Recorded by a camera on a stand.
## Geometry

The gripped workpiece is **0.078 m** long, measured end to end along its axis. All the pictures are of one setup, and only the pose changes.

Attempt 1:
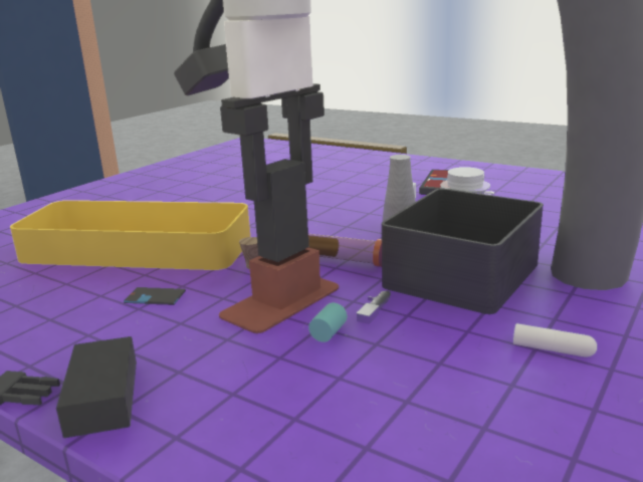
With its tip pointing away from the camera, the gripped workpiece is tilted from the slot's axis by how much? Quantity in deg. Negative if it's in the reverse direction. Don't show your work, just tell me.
0
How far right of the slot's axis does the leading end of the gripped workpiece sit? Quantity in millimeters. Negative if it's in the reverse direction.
0.0
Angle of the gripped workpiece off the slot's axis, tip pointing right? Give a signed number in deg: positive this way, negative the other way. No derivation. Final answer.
0
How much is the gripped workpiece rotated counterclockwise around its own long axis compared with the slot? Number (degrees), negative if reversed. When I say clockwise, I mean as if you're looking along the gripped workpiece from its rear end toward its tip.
0
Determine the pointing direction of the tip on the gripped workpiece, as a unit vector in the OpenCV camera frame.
[0.04, 0.93, 0.37]

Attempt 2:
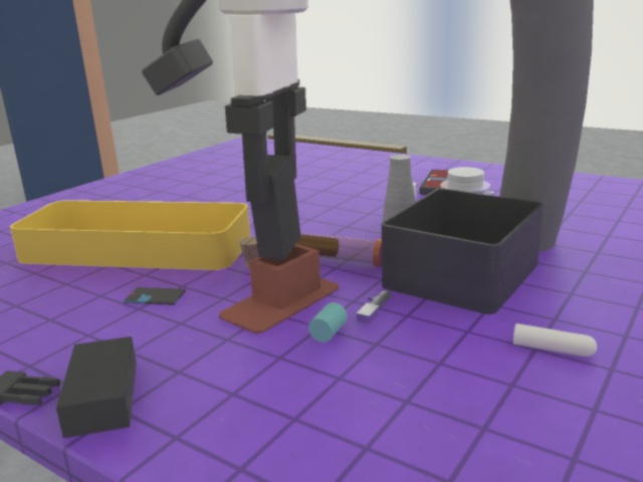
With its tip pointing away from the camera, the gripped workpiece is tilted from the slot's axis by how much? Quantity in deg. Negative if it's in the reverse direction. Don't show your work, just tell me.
8
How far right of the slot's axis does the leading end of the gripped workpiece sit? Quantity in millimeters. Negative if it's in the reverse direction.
-2.9
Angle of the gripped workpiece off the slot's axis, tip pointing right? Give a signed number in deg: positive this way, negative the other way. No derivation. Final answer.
3
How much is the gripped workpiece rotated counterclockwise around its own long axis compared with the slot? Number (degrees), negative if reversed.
21
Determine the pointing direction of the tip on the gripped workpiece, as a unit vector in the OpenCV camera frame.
[0.08, 0.86, 0.50]

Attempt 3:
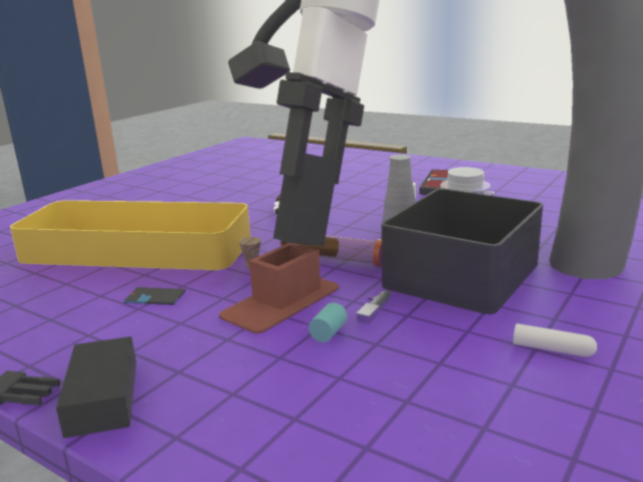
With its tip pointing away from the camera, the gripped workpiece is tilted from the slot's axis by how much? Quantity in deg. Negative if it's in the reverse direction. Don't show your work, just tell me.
-15
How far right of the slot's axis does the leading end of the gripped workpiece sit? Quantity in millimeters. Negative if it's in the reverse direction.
13.6
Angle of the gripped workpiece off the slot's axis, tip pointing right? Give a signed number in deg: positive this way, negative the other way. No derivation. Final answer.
-13
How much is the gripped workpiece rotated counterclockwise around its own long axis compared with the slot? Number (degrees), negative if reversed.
-10
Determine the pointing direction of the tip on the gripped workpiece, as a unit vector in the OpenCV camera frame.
[-0.17, 0.98, 0.09]

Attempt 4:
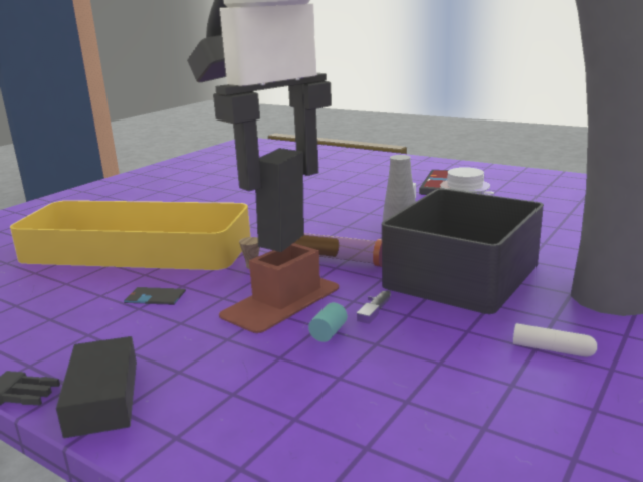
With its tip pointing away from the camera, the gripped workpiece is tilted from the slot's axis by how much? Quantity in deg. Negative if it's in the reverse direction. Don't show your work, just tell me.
3
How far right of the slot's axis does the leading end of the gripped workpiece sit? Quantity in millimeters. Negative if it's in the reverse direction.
-1.5
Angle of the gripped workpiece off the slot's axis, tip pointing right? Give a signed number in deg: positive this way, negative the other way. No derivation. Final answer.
-2
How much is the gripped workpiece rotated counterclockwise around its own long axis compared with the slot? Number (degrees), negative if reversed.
13
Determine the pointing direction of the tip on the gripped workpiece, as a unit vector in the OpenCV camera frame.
[0.00, 0.91, 0.41]

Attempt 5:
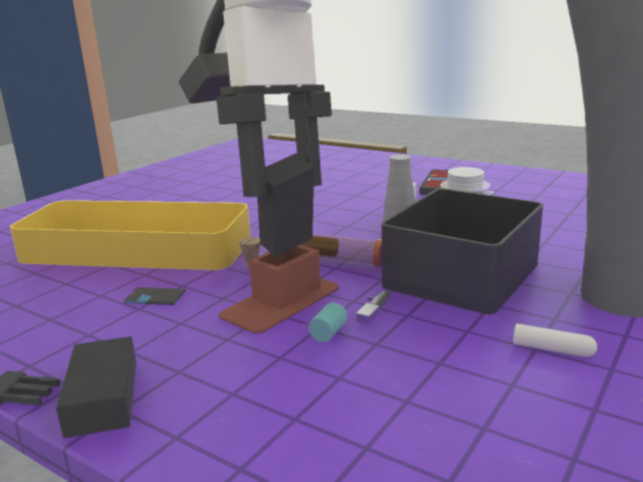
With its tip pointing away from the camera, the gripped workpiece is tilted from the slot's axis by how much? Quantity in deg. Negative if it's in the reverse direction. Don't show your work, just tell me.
22
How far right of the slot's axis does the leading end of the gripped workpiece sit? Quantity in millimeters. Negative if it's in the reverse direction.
2.7
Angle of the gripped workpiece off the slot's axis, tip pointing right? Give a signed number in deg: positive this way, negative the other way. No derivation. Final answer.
-2
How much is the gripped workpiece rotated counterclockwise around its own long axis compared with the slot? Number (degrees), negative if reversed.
-10
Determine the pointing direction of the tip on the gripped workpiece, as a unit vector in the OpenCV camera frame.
[-0.02, 0.73, 0.68]

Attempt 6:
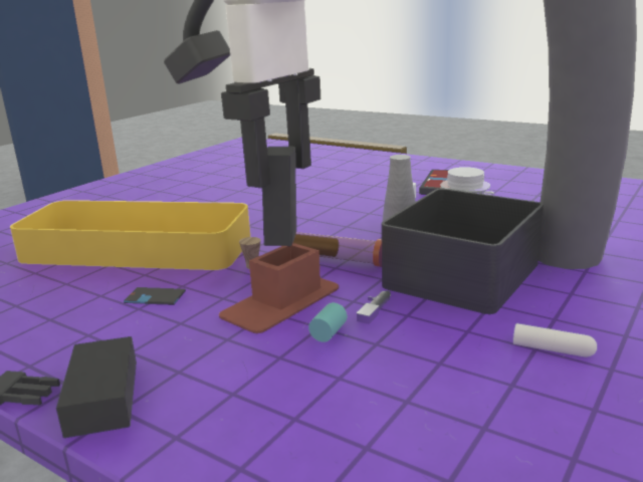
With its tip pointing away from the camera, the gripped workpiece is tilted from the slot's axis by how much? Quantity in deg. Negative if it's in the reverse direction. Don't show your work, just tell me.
-2
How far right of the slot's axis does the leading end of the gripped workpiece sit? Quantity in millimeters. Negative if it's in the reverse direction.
-2.1
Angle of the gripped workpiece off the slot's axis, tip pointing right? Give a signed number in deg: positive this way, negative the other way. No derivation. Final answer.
-3
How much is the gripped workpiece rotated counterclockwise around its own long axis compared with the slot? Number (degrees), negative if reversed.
36
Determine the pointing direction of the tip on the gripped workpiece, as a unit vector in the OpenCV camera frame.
[0.00, 0.95, 0.32]

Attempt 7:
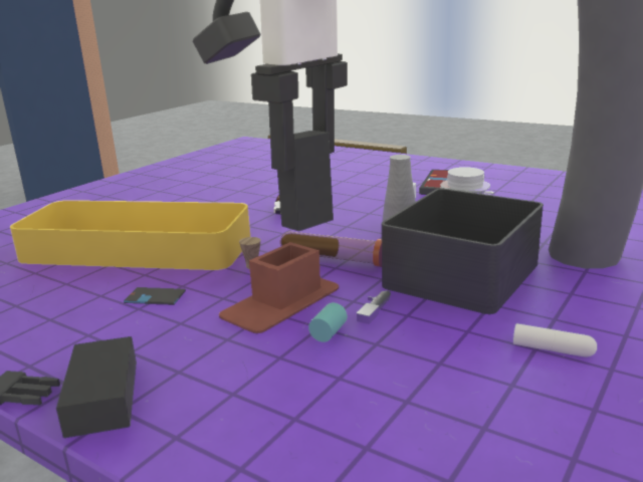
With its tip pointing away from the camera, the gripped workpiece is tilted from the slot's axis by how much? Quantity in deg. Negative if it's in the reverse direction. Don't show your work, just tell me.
-3
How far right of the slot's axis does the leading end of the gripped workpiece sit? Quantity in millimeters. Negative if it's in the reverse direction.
22.5
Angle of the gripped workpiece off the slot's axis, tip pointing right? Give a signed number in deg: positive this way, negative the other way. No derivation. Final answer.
1
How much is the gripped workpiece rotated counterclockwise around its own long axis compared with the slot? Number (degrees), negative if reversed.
-7
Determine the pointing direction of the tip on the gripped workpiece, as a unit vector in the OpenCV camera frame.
[0.06, 0.95, 0.32]

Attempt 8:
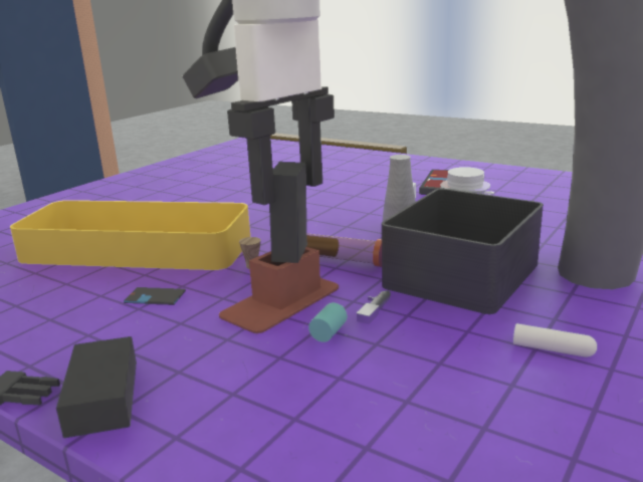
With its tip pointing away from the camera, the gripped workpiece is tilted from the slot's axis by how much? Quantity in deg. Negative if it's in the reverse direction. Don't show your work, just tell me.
1
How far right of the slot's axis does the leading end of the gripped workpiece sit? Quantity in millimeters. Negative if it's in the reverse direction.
4.9
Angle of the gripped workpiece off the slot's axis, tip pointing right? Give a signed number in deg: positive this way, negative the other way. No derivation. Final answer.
-2
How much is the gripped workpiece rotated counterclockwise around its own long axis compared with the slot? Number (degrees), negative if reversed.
31
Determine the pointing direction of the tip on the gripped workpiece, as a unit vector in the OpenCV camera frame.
[0.00, 0.92, 0.38]
